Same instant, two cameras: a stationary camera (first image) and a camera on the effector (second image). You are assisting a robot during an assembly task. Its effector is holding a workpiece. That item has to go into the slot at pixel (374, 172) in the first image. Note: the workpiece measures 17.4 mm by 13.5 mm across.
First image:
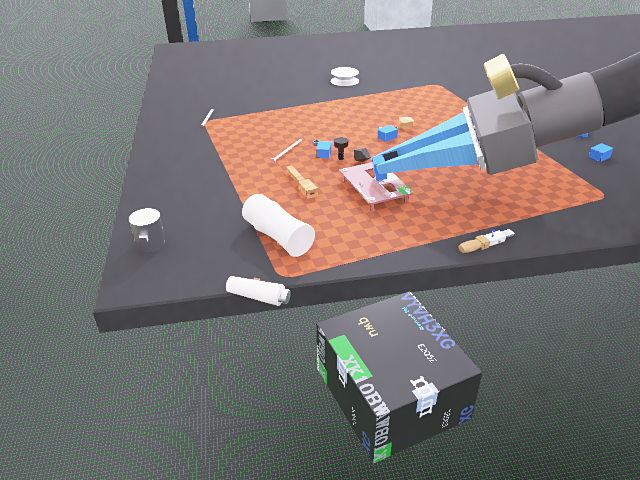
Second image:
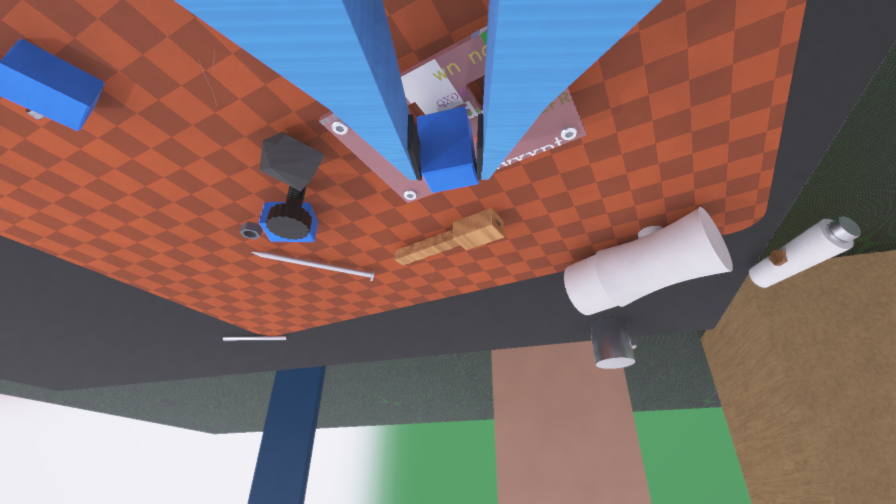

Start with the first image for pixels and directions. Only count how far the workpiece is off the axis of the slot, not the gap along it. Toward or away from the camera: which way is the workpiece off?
Toward the camera

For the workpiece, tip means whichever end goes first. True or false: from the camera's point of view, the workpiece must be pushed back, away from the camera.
True

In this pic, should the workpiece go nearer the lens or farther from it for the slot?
Farther

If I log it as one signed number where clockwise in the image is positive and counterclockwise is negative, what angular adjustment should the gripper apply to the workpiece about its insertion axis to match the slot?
-18°

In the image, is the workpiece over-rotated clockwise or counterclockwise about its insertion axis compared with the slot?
clockwise

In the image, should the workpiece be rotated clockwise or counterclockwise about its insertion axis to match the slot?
counterclockwise

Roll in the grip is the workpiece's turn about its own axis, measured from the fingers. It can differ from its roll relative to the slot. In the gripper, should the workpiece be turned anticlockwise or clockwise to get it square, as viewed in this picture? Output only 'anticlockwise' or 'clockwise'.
clockwise

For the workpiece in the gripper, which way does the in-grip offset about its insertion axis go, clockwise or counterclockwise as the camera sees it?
counterclockwise

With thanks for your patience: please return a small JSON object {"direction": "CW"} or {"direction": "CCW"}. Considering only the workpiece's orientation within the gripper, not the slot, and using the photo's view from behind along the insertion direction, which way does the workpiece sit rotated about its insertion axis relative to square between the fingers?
{"direction": "CCW"}

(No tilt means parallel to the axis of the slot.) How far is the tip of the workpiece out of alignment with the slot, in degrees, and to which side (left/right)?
10 degrees, right

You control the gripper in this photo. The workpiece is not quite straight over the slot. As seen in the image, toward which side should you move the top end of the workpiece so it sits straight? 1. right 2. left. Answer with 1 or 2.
1

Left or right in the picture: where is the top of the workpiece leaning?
Left

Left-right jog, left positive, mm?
7.6 mm

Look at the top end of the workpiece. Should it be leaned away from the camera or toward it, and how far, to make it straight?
Away from the camera, 6 degrees

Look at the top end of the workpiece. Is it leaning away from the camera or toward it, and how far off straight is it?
Toward the camera, 6 degrees

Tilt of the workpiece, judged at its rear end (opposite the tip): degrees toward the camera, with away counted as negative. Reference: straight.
6°
